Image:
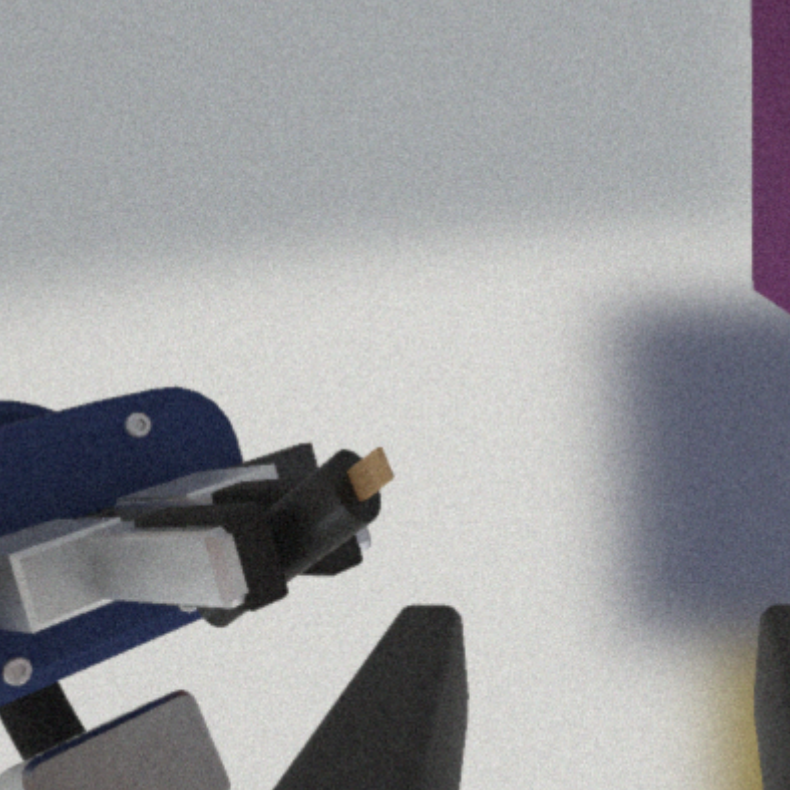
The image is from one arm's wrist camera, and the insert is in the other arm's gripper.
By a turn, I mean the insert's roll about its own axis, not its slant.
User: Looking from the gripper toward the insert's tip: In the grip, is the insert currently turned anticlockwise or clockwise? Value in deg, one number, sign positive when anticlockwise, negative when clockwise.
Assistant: +5
